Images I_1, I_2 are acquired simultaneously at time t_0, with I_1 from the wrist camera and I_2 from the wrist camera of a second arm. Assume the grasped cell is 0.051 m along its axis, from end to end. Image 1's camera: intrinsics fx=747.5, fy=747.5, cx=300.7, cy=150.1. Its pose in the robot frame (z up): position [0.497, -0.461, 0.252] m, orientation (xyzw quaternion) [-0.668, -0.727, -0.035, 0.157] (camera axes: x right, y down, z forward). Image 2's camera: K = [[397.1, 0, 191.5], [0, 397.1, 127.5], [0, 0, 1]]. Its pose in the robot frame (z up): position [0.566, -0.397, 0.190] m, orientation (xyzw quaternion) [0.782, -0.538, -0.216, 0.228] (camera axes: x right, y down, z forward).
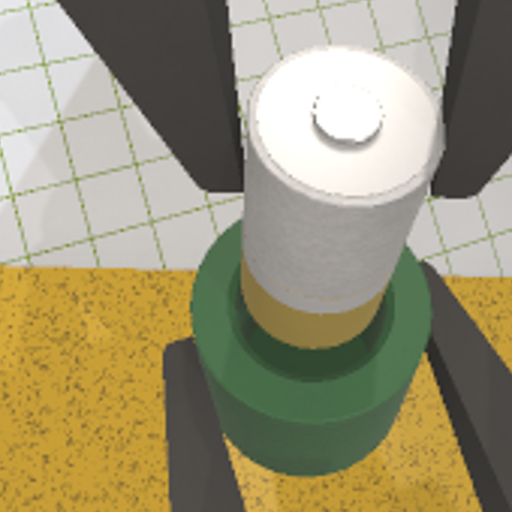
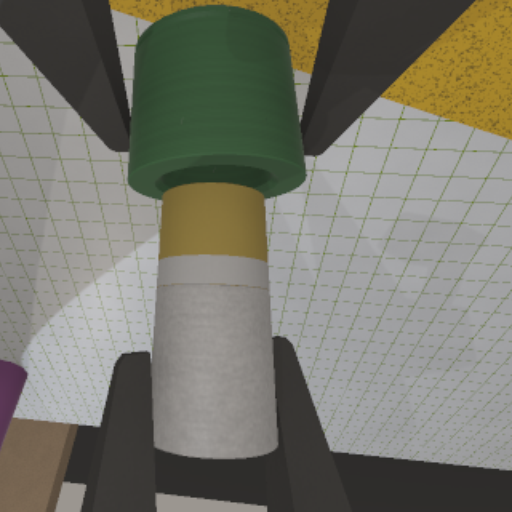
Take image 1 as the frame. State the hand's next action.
Tilt the grasped cell's back end 3° left, pivoting on its tip. Shift the grasped cell 2 mm toward the camera. Then push it straight in.
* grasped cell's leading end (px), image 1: (311, 280)
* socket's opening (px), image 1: (311, 299)
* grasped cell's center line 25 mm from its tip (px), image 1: (326, 213)
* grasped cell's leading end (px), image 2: (213, 198)
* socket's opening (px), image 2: (216, 184)
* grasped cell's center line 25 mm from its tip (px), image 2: (212, 304)
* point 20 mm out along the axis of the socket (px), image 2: (219, 267)
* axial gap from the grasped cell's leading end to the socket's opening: 3 mm
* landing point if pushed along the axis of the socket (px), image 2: (212, 186)
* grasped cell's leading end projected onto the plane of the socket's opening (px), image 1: (311, 287)

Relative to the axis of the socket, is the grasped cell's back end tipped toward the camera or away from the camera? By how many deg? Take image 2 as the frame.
3° toward
